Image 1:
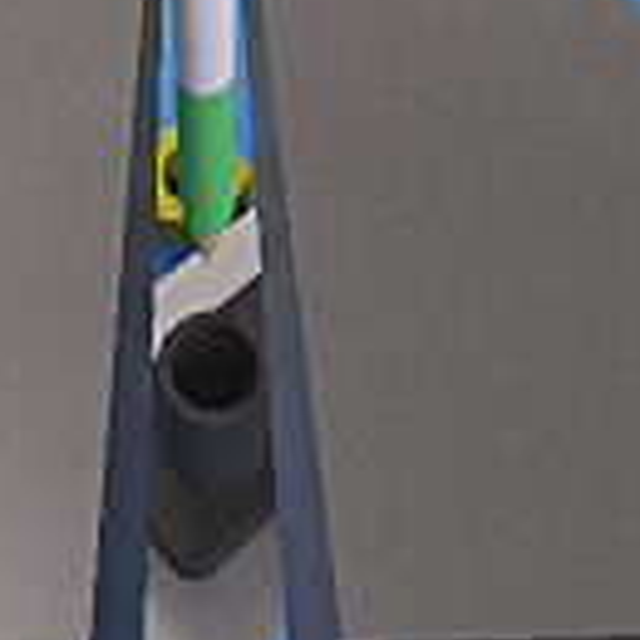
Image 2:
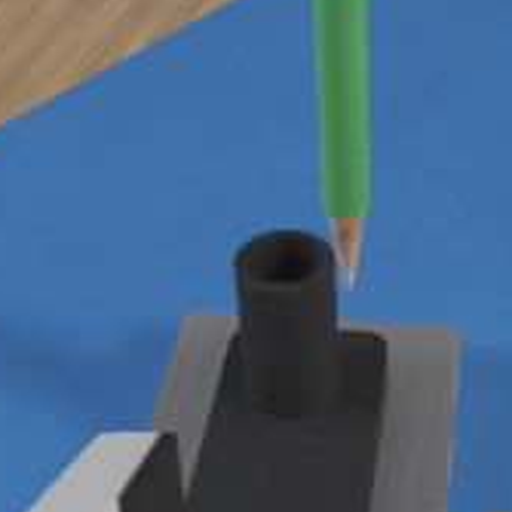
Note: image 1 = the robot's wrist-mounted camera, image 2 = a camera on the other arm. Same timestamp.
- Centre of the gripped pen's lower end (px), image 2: x=348, y=289
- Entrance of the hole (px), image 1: x=213, y=366
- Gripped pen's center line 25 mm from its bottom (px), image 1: x=206, y=189
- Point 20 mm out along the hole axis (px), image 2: x=277, y=162
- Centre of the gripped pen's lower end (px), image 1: x=207, y=264

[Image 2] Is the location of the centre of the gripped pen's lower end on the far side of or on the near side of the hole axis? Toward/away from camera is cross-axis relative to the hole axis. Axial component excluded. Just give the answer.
Near side

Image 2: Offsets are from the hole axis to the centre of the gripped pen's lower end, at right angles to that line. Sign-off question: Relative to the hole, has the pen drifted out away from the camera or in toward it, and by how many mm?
In toward the camera, 10.8 mm

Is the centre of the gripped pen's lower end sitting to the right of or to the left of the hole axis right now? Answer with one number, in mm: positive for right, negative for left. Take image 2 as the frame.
10.5
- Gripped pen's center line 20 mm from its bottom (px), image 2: x=345, y=190
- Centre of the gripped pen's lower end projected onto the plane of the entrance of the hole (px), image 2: x=349, y=296
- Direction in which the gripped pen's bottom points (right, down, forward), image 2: [-0.02, 0.78, 0.62]
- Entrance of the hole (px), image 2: x=284, y=258
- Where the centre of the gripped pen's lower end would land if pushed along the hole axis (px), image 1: x=207, y=268
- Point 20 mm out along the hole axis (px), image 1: x=212, y=311
